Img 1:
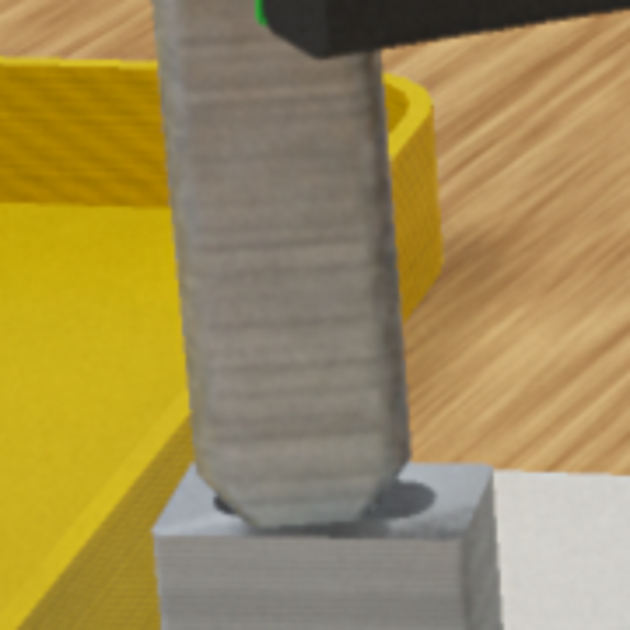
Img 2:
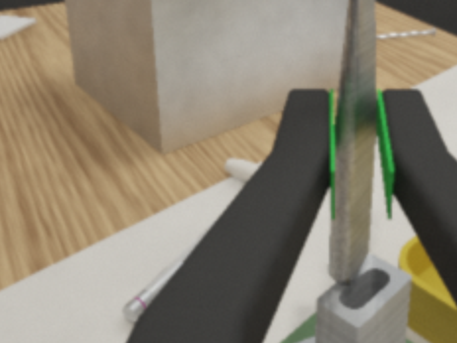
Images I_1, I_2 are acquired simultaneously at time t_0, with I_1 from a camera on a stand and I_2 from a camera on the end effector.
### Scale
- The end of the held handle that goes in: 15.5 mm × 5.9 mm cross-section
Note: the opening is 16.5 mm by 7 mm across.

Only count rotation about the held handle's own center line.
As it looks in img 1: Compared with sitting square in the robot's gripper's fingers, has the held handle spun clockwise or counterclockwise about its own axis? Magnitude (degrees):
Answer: 29° clockwise
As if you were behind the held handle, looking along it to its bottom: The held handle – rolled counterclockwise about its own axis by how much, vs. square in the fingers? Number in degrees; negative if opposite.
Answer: -29
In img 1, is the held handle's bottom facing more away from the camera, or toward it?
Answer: away
